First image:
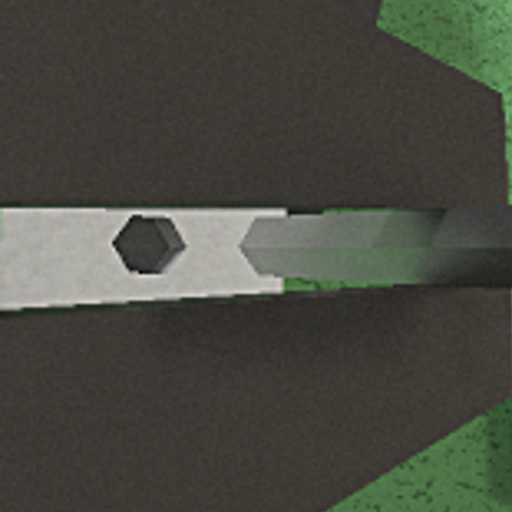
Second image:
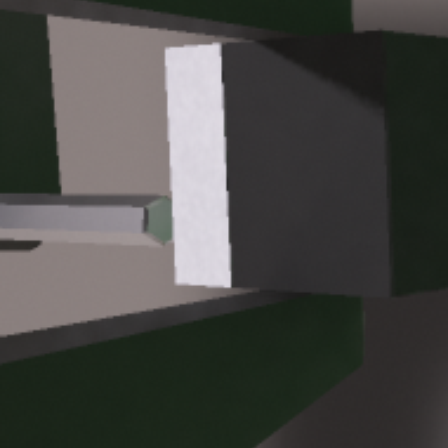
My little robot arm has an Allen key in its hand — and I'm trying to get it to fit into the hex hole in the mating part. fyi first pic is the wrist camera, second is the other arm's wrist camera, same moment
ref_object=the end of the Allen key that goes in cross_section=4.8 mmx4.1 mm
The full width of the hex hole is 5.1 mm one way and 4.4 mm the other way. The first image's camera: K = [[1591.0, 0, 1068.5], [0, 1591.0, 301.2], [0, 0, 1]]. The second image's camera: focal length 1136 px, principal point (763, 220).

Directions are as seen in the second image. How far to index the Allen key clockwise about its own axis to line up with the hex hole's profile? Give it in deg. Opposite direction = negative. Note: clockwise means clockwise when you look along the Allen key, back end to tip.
5
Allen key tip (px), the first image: (273, 246)
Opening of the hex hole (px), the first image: (149, 245)
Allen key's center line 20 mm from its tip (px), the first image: (363, 246)
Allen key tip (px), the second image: (166, 220)
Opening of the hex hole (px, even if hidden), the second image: (267, 164)
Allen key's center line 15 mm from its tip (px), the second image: (70, 218)
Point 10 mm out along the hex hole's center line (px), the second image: (193, 165)
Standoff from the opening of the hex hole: 13.8 mm
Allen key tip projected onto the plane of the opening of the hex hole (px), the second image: (266, 223)
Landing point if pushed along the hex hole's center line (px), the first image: (224, 245)
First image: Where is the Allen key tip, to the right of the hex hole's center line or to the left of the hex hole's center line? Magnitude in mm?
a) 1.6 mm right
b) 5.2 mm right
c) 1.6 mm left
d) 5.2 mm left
b
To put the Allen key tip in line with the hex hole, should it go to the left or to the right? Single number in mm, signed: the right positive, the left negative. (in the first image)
-5.2
